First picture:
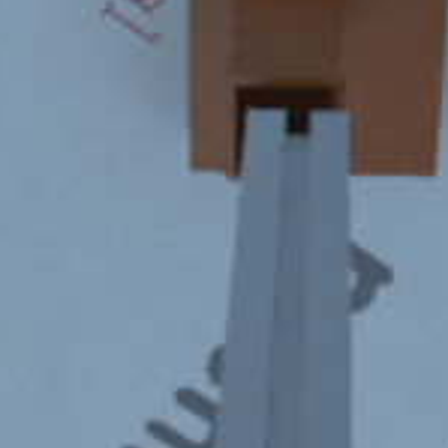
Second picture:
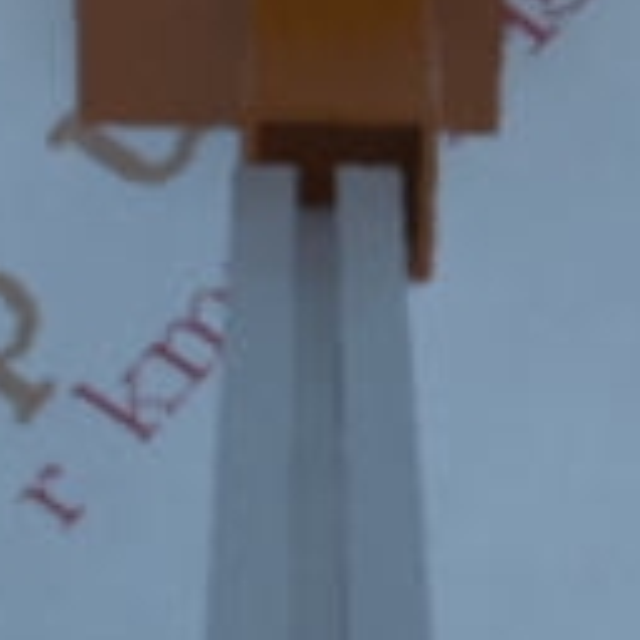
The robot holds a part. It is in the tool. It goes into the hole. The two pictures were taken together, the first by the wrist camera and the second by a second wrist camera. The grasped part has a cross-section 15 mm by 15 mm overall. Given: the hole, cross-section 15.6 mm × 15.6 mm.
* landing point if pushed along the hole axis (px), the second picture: (316, 199)
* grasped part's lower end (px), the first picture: (297, 154)
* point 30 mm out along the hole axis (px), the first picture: (282, 229)
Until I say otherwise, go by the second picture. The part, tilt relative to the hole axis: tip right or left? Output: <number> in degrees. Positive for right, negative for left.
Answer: -1
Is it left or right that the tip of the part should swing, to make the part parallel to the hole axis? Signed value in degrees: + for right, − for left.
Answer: 1
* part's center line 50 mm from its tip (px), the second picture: (315, 539)
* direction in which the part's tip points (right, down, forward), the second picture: [-0.01, -0.42, 0.91]
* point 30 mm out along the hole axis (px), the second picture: (334, 360)
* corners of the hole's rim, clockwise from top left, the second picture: (255, 120), (423, 124), (418, 271), (254, 267)
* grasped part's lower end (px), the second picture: (314, 241)
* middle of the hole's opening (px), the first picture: (284, 130)
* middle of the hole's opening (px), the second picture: (338, 196)
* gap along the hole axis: 8 mm
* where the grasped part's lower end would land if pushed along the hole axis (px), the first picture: (297, 129)
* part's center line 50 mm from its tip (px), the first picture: (288, 354)
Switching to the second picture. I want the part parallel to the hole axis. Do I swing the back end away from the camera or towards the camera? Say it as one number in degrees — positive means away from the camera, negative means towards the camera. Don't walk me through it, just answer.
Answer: 2
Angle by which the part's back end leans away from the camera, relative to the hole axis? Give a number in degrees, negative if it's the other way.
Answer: -2
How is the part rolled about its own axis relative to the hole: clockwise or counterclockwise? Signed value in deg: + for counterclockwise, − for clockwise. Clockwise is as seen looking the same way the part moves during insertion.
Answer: 0
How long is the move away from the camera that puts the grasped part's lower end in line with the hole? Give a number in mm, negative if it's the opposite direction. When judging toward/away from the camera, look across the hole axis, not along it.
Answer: 0
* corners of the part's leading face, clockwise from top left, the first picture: (248, 109), (348, 112), (344, 197), (247, 194)
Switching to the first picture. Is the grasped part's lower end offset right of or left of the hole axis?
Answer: right
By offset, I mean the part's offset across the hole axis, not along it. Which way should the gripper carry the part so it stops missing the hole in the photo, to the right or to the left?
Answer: It should carry it to the left.
